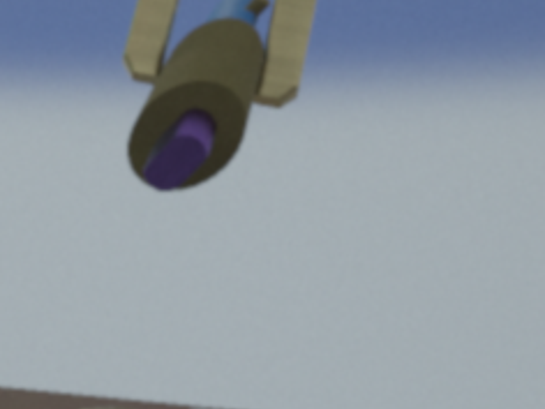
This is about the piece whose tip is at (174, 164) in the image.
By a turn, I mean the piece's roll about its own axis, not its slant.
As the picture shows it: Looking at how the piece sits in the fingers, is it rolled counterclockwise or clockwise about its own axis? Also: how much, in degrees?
Clockwise, 30 deg
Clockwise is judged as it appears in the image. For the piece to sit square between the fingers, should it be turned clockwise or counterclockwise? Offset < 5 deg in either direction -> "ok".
Counterclockwise
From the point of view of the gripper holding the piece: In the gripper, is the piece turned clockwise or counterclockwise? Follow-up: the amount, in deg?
Counterclockwise, 30 deg
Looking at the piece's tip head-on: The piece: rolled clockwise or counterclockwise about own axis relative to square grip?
Clockwise
